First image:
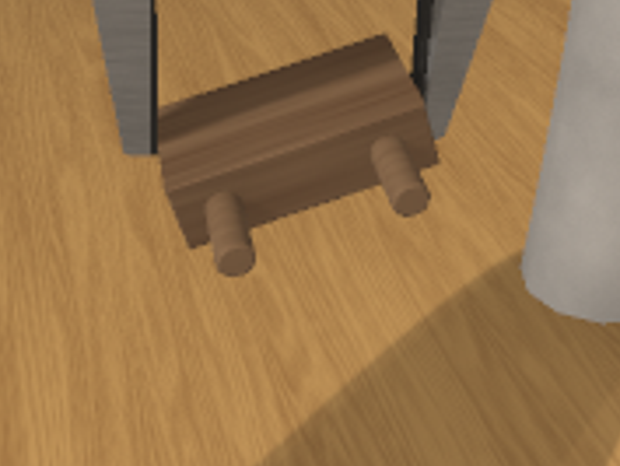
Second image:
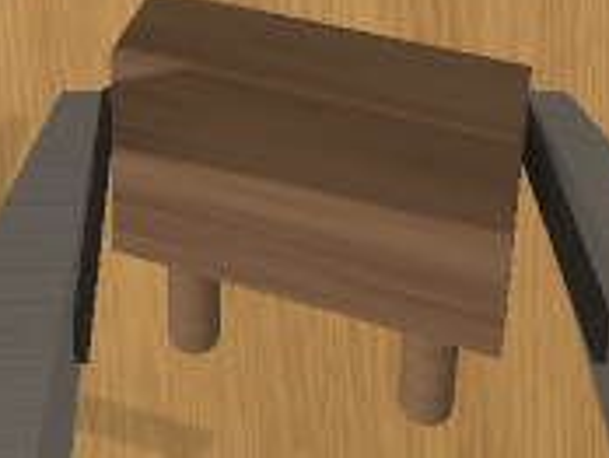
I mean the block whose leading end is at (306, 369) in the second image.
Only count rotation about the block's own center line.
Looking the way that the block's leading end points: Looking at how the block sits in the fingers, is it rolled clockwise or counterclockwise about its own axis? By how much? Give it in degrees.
18.4° clockwise
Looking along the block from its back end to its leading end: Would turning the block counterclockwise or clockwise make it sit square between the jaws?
counterclockwise
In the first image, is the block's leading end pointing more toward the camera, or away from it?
toward
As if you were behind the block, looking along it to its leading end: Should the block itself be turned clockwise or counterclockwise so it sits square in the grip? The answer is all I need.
counterclockwise
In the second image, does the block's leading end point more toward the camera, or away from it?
away
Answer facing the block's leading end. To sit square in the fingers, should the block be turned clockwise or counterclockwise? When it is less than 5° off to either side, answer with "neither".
clockwise
